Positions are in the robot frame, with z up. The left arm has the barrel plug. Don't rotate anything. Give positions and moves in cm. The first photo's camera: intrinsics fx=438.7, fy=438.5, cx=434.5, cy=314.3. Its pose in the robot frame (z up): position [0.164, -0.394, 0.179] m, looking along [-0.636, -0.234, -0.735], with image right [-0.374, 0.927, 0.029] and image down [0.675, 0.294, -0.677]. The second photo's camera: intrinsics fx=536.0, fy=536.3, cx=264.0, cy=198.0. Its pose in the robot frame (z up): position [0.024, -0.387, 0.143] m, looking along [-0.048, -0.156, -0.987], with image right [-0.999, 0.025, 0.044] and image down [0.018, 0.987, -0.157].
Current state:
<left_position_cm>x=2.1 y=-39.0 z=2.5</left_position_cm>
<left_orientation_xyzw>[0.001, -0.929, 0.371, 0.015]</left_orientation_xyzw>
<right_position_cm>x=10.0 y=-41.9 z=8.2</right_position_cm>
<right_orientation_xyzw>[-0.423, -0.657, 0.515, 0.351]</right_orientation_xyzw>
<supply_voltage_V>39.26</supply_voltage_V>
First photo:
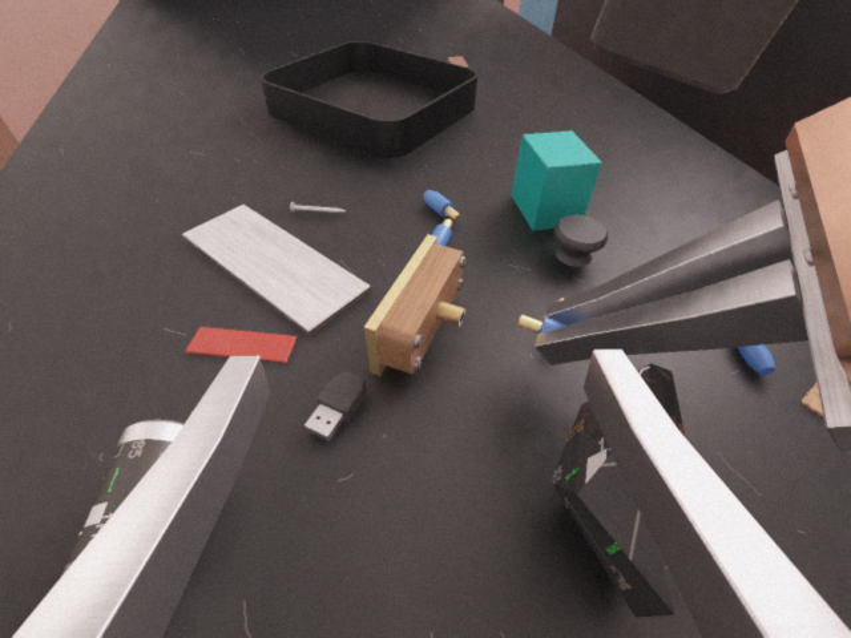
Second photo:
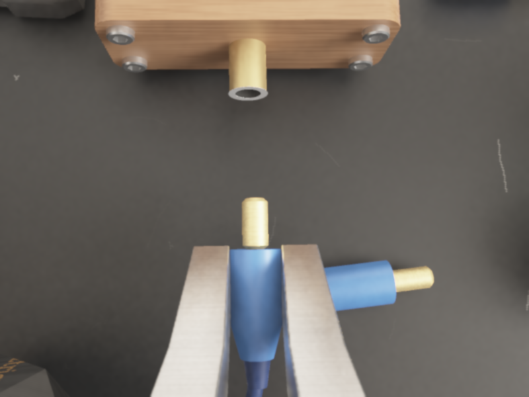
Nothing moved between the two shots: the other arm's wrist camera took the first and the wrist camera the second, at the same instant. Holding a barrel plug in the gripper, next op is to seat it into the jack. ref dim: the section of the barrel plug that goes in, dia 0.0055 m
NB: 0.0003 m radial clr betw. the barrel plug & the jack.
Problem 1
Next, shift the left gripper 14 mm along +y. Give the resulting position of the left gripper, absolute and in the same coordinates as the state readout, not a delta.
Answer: x=2.1 y=-37.6 z=2.5
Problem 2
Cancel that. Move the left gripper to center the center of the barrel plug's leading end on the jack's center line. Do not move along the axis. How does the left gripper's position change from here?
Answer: x=0.1 y=0.0 z=-0.9
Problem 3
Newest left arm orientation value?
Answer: [0.001, -0.929, 0.371, 0.015]
